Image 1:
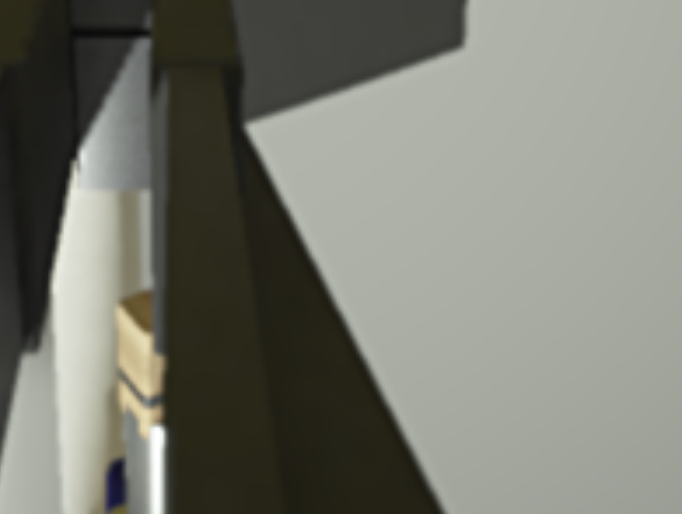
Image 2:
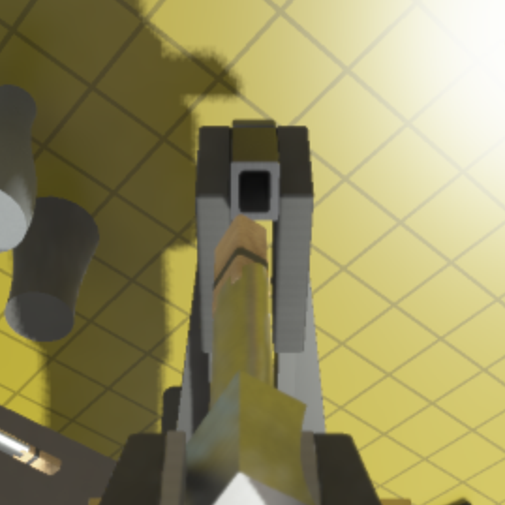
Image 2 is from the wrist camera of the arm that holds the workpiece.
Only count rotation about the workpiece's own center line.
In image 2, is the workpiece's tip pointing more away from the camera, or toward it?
Away

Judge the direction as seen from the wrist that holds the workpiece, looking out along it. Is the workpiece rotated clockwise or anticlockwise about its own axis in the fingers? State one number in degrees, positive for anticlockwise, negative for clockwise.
-31

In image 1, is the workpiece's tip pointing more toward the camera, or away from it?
Toward
